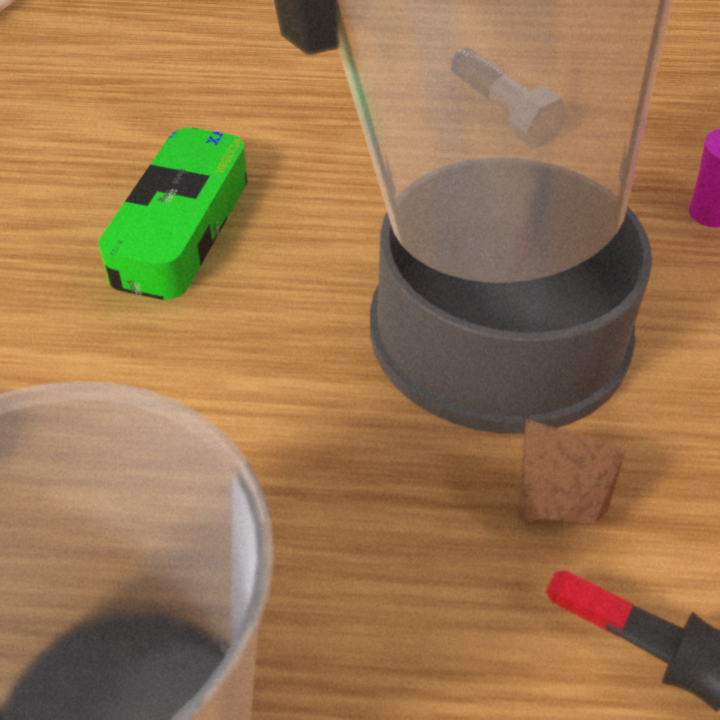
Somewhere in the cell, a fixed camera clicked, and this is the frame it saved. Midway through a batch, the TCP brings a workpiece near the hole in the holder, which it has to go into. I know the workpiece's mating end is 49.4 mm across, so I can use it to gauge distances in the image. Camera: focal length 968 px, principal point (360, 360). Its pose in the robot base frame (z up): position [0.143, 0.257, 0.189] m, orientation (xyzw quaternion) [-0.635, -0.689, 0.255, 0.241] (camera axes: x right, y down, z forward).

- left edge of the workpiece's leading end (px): (391, 197)
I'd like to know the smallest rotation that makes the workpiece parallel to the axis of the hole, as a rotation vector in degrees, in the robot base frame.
[-9, 0, 0]
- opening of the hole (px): (515, 239)
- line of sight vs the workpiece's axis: 51°
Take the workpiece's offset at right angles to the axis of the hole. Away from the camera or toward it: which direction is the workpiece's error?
Toward the camera.
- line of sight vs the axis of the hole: 49°
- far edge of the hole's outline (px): (527, 163)
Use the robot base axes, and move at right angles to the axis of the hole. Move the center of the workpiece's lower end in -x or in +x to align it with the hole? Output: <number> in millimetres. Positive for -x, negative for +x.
17
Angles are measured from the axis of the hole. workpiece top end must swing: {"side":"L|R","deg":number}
{"side":"R","deg":9}
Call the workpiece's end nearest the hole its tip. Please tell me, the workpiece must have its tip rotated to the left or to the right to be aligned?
To the left.
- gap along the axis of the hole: 26 mm
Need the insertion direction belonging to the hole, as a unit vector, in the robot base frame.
[0.00, 0.00, -1.00]
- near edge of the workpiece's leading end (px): (492, 282)
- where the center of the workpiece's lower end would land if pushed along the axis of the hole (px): (492, 288)
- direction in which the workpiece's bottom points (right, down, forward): [0.14, 0.66, 0.74]
